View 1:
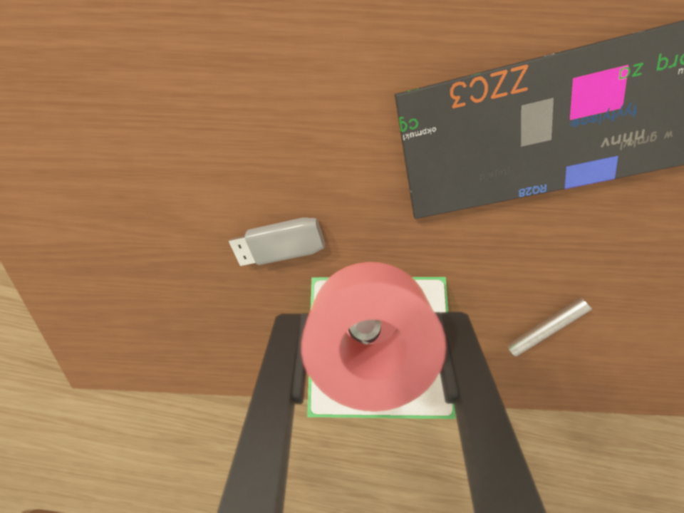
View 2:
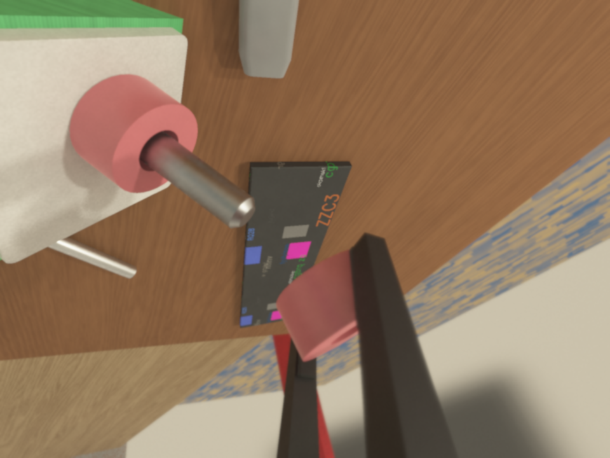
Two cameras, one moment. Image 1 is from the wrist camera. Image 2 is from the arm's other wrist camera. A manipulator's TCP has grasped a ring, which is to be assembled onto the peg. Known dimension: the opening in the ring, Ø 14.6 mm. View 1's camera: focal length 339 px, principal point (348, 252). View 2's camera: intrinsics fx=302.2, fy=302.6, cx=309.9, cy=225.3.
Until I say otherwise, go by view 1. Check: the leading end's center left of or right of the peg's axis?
right

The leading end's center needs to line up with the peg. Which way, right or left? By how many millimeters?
1.2 mm left

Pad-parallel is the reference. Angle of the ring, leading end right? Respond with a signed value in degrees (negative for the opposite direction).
0.0

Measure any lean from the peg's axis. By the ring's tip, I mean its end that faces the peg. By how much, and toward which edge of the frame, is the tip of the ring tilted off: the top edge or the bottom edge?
28.9° toward the top edge

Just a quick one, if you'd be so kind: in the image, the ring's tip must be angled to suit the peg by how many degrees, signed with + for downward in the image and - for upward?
+28.9°

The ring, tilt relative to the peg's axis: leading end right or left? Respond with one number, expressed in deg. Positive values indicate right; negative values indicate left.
-0.4

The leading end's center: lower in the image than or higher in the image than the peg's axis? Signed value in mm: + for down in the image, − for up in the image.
+0.3
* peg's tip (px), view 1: (364, 323)
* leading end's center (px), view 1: (370, 318)
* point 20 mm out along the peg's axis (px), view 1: (365, 319)
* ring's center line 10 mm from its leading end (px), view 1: (372, 337)
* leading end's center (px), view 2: (324, 279)
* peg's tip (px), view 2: (247, 217)
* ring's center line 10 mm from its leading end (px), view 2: (343, 310)
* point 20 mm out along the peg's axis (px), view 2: (301, 258)
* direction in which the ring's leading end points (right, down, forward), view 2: [-0.48, -0.76, 0.44]
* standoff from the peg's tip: 28.9 mm
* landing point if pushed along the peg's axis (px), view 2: (245, 220)
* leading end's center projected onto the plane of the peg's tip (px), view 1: (368, 324)
